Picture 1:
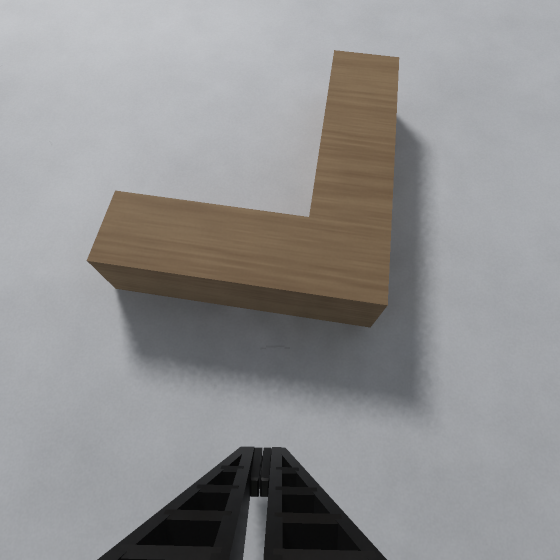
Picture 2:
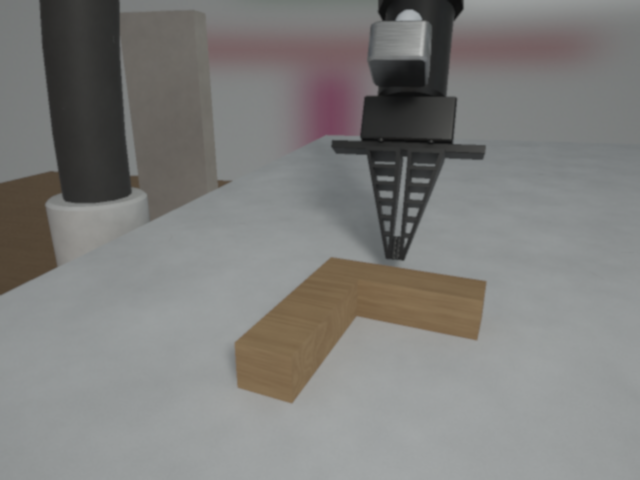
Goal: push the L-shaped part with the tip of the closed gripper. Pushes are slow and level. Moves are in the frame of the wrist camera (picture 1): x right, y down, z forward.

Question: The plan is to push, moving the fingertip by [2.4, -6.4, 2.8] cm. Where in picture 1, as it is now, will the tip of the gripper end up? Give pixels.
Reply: [334, 240]

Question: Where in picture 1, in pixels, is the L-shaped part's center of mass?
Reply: [299, 204]

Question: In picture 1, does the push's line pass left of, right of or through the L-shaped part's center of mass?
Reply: Right of it

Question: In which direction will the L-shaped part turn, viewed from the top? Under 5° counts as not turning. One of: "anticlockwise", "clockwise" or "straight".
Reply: anticlockwise

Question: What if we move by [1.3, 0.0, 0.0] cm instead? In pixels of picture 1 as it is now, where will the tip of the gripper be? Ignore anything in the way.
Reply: [309, 455]

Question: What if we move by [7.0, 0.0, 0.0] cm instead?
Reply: [508, 455]
